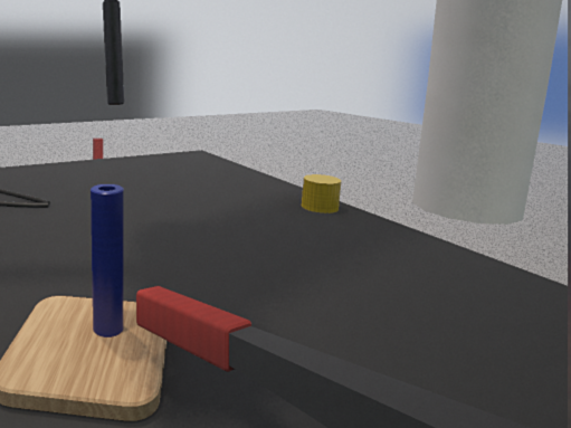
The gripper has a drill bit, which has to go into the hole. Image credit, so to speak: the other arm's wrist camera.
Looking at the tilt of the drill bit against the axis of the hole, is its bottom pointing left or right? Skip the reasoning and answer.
Right
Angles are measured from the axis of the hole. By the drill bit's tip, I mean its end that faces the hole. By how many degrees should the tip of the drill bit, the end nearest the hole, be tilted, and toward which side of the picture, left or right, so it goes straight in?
2.5° to the left
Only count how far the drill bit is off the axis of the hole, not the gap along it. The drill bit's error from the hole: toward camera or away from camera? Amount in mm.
Away from camera, 2.7 mm.
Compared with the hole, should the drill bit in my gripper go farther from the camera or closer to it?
It should go closer to the camera.
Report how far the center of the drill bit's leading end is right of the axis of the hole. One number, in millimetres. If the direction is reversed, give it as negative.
+3.3
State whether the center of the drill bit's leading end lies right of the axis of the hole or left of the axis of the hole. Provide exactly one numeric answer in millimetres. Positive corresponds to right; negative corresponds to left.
+3.3
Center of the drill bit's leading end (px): [115, 104]
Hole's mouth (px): [107, 188]
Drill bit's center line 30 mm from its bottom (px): [111, 15]
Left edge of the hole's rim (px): [98, 188]
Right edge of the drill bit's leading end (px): [122, 104]
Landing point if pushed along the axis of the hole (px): [116, 186]
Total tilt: 2.5°
